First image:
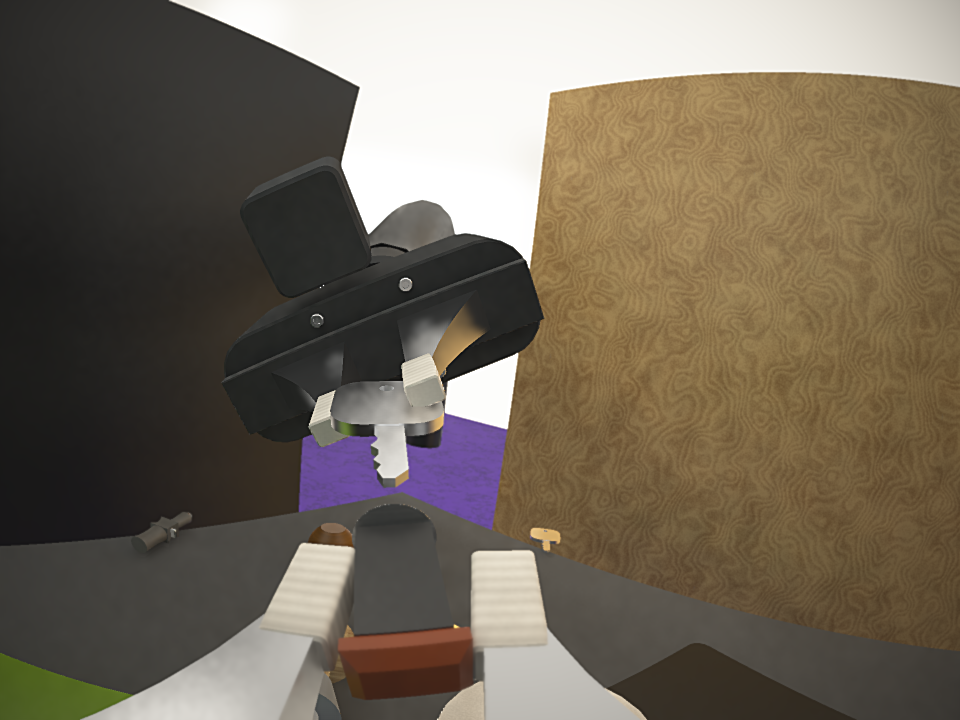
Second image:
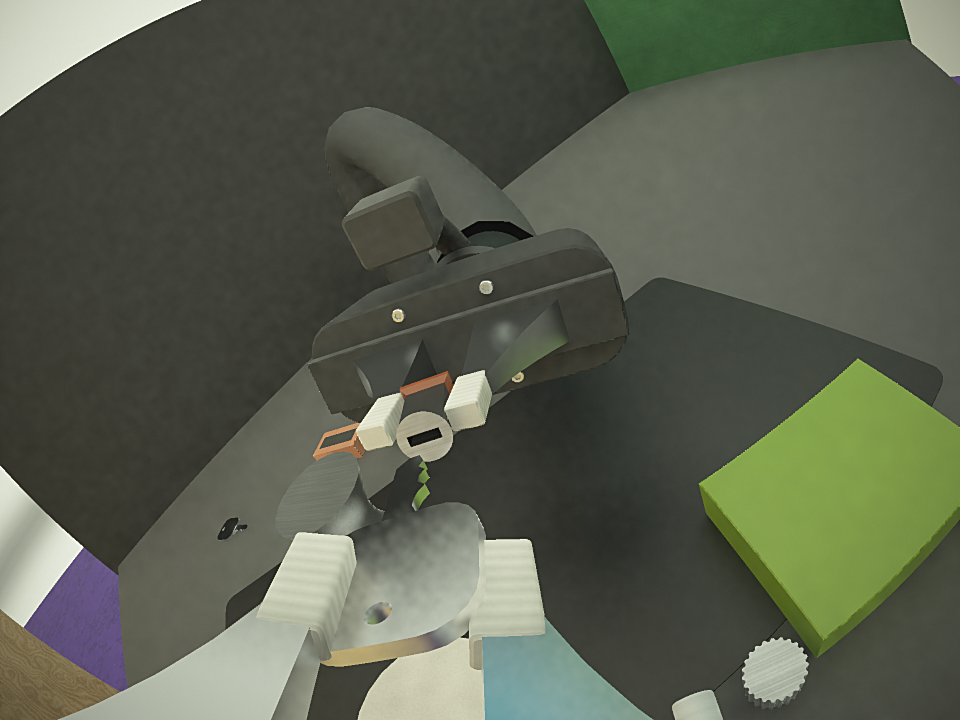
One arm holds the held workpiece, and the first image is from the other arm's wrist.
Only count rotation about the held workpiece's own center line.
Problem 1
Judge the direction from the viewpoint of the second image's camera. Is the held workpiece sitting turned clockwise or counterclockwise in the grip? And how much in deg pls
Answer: 22° counterclockwise

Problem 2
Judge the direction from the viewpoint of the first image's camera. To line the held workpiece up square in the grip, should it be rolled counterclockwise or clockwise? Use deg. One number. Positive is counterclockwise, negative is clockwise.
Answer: +22

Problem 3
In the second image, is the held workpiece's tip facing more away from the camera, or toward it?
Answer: Away

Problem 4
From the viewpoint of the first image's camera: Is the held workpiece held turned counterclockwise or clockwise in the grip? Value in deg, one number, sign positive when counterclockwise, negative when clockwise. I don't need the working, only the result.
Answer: -22
